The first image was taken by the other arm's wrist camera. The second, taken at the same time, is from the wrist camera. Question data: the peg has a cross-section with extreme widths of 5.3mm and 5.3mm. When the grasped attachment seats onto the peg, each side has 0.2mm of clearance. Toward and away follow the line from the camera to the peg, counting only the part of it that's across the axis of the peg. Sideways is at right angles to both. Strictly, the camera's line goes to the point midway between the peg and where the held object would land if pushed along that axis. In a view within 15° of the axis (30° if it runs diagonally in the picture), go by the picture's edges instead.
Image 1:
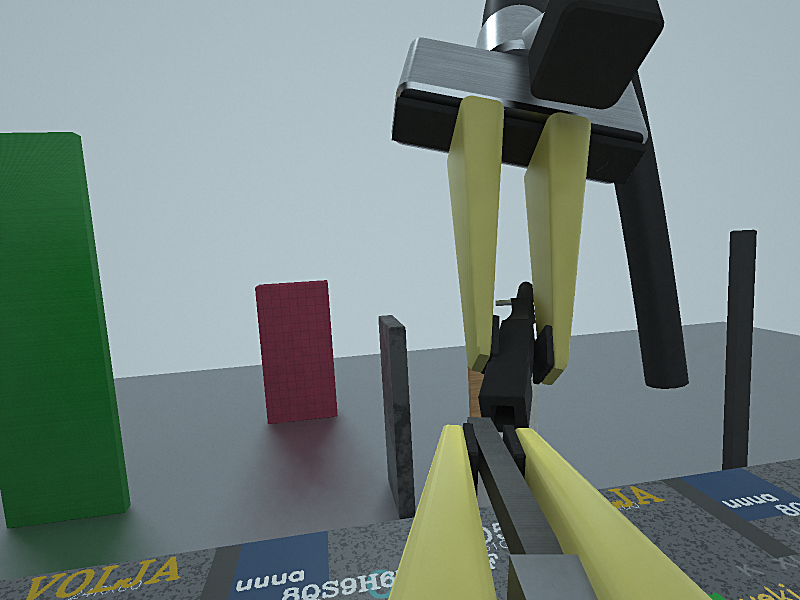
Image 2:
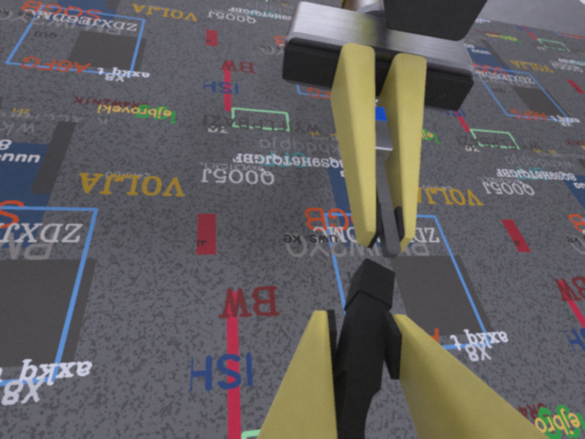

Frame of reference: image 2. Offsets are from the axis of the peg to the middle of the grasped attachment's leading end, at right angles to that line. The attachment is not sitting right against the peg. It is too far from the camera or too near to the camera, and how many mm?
Too near to the camera, by 2.8 mm.

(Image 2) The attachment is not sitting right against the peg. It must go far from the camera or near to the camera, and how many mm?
Far from the camera, by 2.8 mm.

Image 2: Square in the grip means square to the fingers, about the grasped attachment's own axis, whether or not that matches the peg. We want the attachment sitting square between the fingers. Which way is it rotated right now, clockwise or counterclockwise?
Right now it's rotated clockwise, by 22°.

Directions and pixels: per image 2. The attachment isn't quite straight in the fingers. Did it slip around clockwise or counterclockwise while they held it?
It slipped around clockwise, 22 degrees.

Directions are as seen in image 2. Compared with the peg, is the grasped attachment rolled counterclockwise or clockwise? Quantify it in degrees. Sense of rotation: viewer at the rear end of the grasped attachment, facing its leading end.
Clockwise, 10 deg

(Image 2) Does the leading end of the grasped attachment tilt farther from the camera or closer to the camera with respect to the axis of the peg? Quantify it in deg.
Farther, 24 deg

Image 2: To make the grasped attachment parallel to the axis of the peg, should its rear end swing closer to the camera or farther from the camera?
Farther

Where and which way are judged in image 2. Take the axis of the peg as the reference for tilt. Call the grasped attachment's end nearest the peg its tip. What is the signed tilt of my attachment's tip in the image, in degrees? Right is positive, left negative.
10°

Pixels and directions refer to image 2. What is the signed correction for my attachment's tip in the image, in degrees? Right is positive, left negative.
-10°
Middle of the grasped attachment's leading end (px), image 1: (503, 414)
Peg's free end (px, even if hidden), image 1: (477, 426)
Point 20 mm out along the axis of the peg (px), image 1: (463, 397)
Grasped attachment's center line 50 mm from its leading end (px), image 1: (520, 325)
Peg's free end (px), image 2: (392, 256)
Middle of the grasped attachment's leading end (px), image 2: (373, 275)
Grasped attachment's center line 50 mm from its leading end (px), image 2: (349, 409)
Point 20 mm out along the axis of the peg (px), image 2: (401, 307)
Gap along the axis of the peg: 8.4 mm
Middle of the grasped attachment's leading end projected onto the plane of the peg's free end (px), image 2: (370, 254)
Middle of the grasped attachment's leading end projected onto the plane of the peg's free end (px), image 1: (511, 428)

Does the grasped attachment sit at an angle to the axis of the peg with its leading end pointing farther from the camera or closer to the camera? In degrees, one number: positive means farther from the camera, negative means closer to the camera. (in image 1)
+6

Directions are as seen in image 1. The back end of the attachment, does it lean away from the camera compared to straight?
No

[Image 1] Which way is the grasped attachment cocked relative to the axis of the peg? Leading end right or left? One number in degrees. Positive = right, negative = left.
-25
